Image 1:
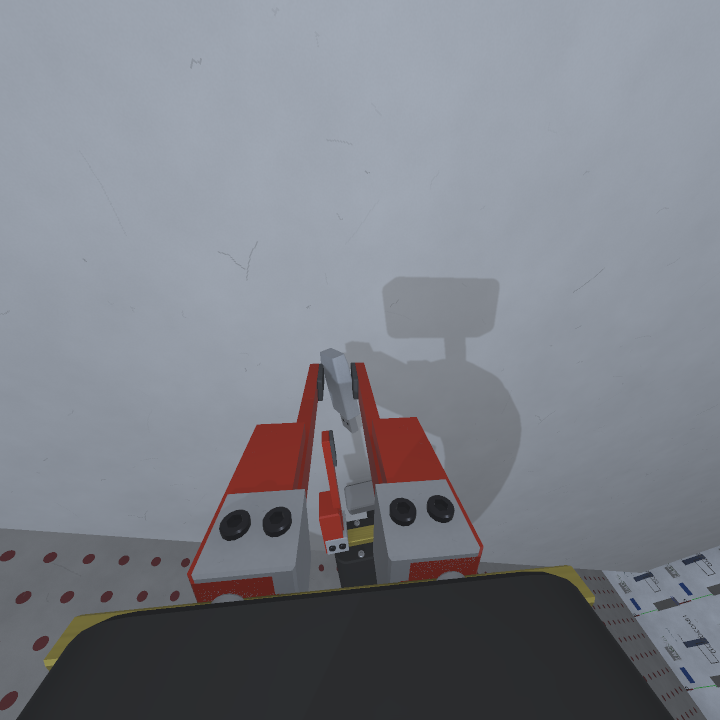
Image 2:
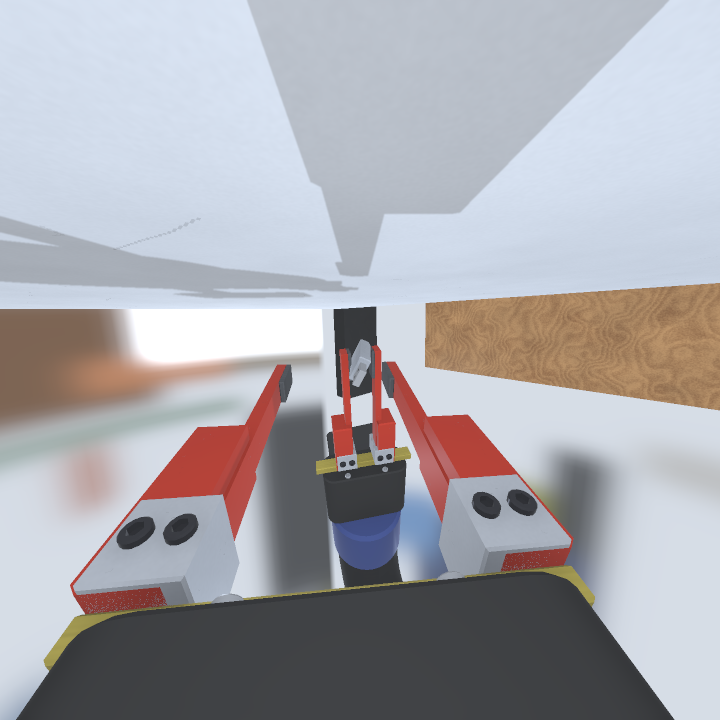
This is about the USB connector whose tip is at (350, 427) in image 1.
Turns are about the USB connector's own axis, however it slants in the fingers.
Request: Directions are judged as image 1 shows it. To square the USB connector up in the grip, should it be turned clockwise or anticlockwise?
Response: Clockwise

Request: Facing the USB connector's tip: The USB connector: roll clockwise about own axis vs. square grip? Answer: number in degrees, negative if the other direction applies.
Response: 27

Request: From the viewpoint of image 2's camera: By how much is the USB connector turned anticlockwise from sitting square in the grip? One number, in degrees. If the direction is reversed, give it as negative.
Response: -27
